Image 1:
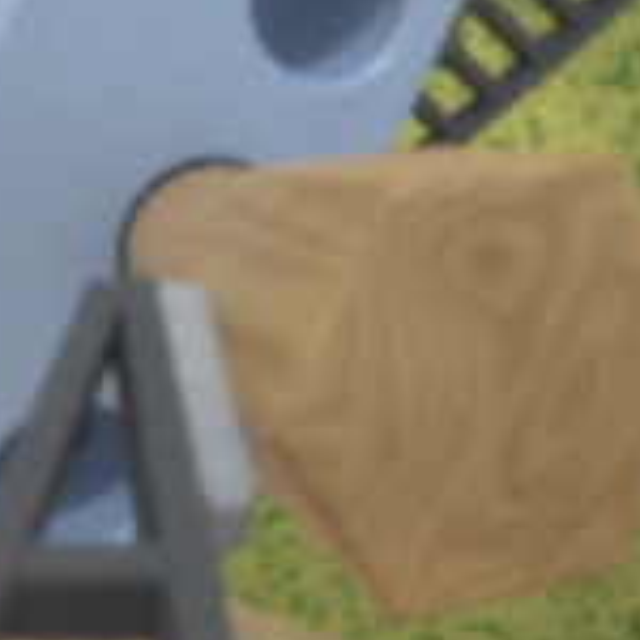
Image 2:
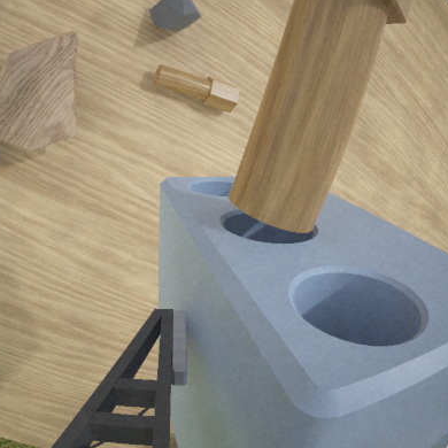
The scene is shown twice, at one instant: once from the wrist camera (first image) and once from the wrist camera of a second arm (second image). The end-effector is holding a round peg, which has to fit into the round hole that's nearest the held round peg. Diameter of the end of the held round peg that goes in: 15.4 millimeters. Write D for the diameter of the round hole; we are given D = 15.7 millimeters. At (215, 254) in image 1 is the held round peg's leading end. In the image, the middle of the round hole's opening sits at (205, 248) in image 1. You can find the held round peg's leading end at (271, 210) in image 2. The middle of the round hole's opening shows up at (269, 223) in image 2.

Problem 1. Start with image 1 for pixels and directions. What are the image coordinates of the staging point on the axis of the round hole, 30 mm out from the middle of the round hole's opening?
(365, 369)
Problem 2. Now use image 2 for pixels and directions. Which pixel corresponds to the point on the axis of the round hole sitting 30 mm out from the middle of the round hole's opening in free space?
(283, 42)
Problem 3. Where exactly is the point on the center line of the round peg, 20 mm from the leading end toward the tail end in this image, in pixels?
(313, 97)
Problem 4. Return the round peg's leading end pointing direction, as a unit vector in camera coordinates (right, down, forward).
[-0.29, 0.91, 0.31]
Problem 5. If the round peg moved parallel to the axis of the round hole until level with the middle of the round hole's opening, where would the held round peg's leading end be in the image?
(269, 223)
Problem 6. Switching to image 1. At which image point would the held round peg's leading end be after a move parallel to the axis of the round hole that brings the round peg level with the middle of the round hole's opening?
(205, 247)
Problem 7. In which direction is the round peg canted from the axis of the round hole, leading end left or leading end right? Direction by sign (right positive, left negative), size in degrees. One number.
9
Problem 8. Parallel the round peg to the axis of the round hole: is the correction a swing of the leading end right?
No
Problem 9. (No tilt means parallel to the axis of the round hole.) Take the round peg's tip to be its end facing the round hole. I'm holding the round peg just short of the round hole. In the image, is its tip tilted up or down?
Down
